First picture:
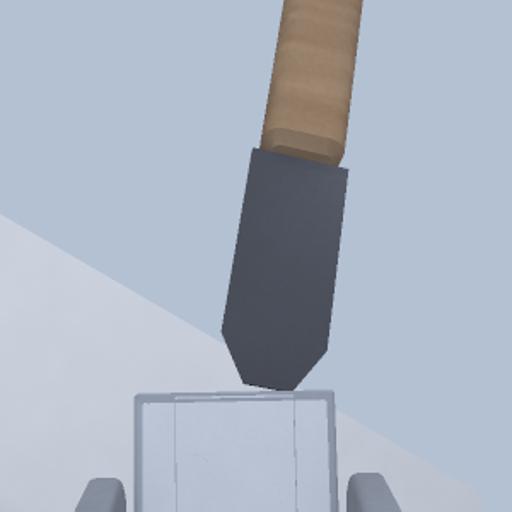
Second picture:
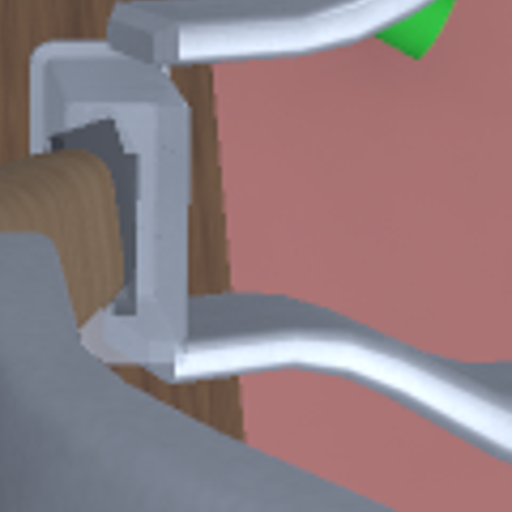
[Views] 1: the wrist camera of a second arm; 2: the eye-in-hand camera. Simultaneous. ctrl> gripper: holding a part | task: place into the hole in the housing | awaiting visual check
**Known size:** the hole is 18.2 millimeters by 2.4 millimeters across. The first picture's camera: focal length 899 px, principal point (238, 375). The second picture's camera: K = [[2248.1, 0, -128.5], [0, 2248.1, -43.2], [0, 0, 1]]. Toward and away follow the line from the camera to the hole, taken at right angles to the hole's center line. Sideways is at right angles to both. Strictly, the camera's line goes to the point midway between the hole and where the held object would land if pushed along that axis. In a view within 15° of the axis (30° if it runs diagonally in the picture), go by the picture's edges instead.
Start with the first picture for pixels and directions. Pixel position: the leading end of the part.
(267, 388)

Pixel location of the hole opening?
(234, 396)

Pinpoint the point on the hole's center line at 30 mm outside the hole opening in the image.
(230, 208)

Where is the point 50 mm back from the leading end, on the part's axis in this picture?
(305, 124)

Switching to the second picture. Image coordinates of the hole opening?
(126, 235)

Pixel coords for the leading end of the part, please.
(128, 192)

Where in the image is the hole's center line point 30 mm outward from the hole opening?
(162, 318)

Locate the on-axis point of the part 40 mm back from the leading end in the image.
(72, 226)

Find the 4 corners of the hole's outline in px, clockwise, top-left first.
(115, 154), (138, 154), (136, 316), (113, 316)

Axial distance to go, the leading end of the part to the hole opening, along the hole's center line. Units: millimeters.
1.2 mm

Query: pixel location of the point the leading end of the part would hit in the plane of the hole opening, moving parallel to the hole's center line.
(127, 190)

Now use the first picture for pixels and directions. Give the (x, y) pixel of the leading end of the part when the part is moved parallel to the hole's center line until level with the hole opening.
(267, 396)

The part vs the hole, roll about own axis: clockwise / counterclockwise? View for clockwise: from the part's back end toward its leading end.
Counterclockwise

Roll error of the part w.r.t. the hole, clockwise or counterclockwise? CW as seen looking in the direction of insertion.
Counterclockwise

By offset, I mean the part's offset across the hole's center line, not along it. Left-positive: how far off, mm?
-5.1 mm

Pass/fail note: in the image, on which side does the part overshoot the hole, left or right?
Right

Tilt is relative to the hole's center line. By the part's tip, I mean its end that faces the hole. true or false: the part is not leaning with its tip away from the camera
true

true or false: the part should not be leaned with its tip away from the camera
false

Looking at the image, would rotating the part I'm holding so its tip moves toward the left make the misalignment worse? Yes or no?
Yes
